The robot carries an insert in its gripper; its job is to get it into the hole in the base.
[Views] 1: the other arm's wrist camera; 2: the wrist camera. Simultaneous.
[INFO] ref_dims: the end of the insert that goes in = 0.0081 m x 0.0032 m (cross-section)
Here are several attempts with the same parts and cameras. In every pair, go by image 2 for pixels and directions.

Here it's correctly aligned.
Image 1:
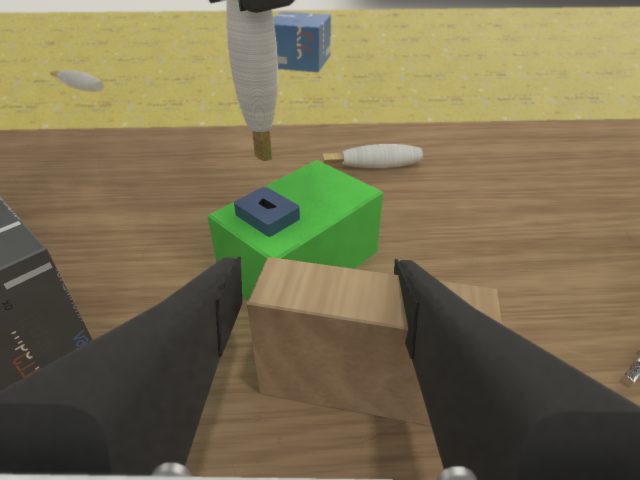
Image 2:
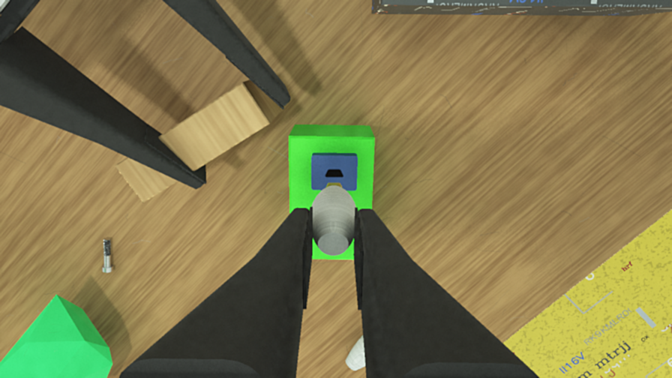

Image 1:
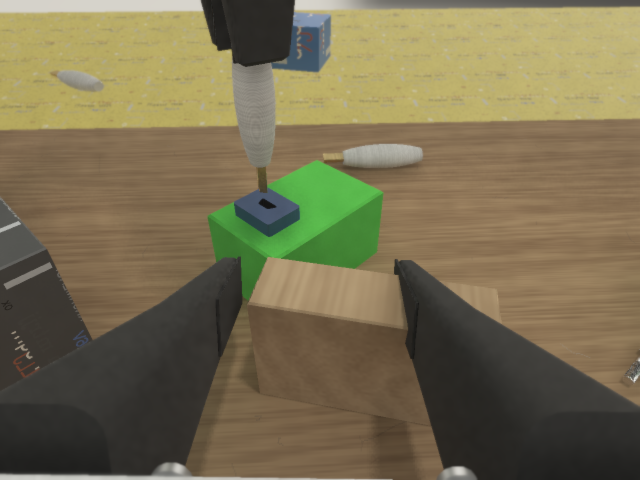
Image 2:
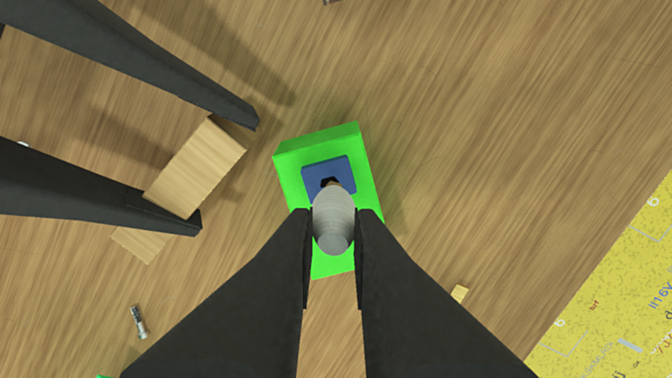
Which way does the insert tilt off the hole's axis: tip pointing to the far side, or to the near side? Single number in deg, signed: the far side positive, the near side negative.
0
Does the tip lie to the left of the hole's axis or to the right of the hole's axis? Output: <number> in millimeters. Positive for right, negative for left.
3.0
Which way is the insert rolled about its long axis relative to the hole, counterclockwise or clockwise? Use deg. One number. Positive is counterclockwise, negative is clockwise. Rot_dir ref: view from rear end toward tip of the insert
-32

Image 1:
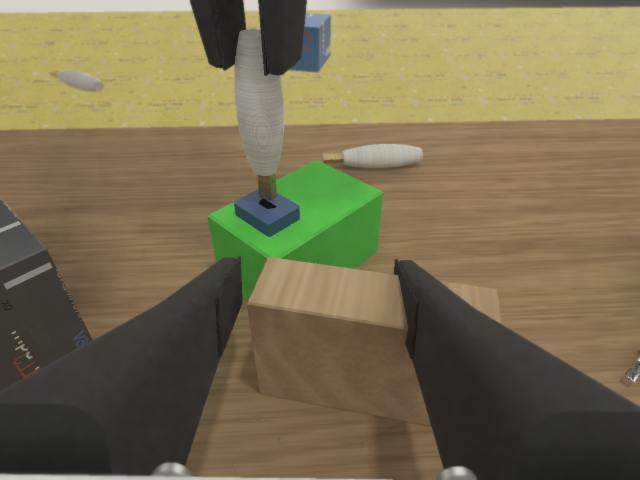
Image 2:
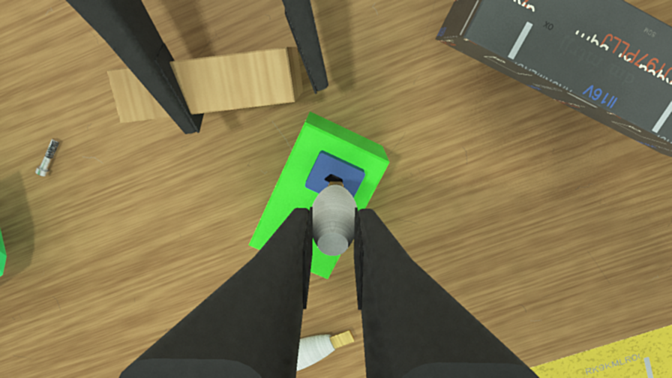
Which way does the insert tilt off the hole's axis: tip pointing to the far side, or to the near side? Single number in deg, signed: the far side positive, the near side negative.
0
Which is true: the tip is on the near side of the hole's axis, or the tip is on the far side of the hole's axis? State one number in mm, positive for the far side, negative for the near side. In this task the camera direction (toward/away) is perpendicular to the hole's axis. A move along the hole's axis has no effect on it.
1.6
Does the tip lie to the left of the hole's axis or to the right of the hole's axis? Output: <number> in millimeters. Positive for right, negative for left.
0.5
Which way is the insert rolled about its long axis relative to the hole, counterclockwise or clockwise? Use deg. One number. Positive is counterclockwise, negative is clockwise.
25

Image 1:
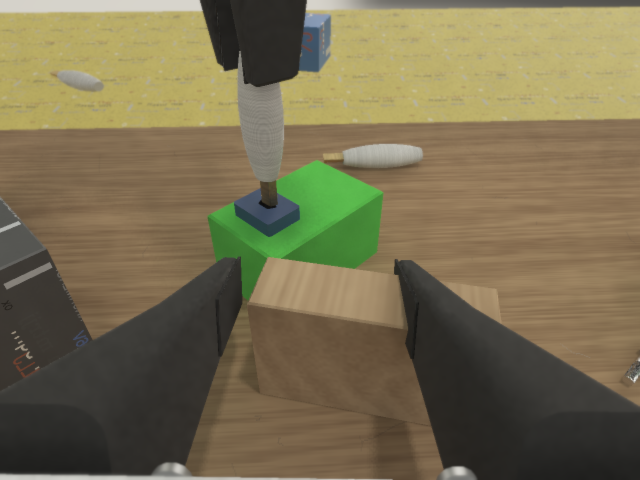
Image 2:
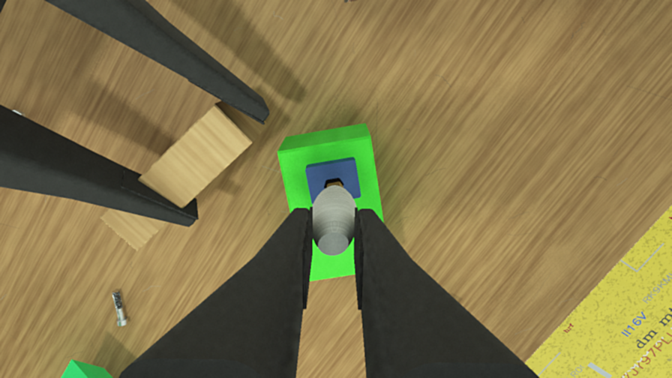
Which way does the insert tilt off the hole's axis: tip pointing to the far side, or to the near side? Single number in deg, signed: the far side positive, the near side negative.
0
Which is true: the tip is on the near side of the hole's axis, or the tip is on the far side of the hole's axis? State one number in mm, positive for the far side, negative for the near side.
1.3
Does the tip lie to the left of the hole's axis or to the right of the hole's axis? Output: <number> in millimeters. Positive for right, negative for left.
0.4
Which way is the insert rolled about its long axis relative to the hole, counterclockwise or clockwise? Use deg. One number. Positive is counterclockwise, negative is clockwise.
2

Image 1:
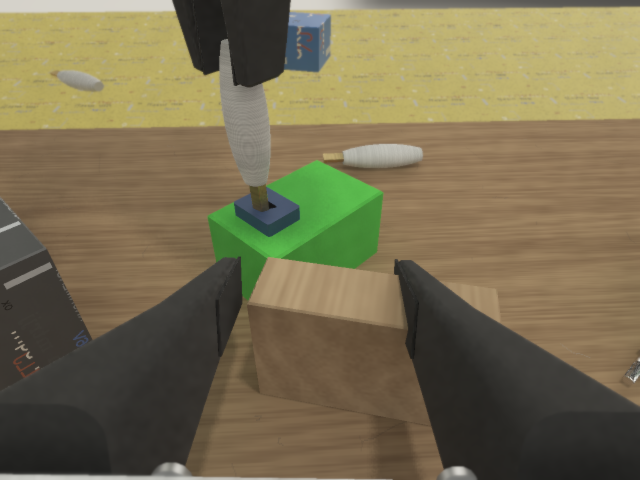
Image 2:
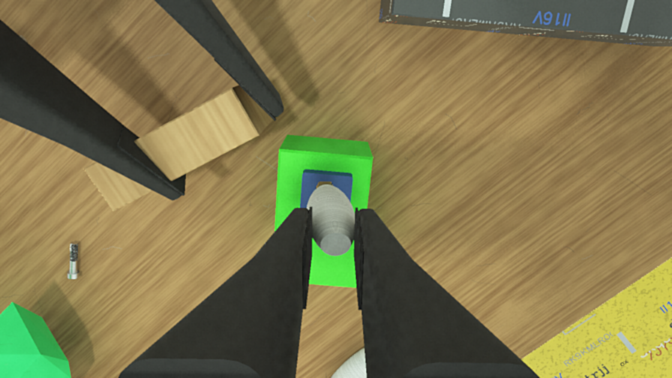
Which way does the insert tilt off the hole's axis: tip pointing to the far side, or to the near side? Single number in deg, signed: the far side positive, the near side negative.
0
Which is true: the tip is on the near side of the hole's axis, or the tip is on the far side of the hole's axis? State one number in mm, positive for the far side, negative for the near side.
-4.2
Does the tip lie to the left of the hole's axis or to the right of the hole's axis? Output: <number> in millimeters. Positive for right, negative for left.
-0.9
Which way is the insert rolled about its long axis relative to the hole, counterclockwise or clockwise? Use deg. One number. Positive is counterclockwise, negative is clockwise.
4

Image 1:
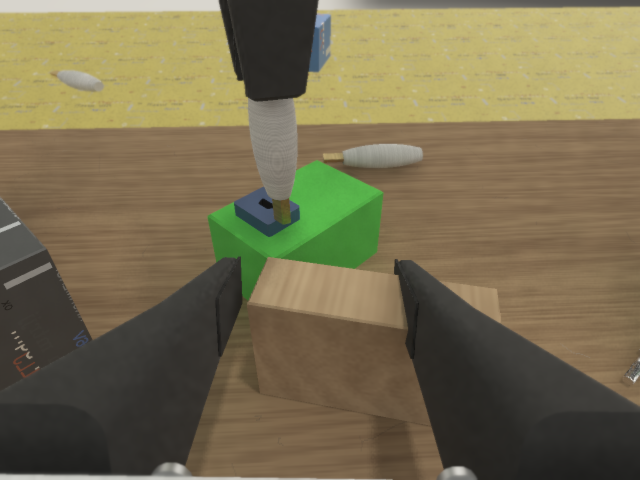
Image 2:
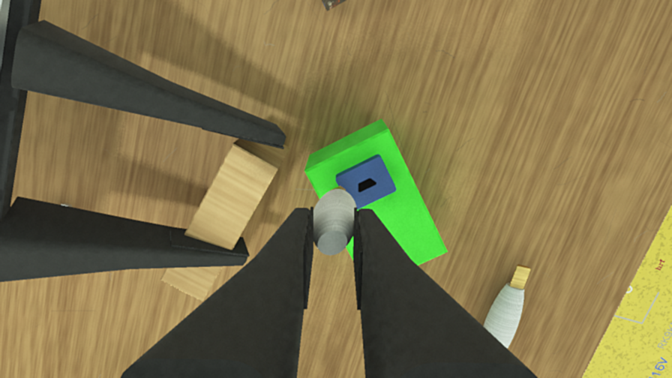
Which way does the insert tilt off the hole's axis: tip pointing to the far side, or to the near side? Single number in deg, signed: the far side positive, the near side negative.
1
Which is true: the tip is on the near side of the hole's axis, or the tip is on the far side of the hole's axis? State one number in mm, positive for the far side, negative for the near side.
1.8
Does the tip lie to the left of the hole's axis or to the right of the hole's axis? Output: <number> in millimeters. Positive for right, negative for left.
-13.4
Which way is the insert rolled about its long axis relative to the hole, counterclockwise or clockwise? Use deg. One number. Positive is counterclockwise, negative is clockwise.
0
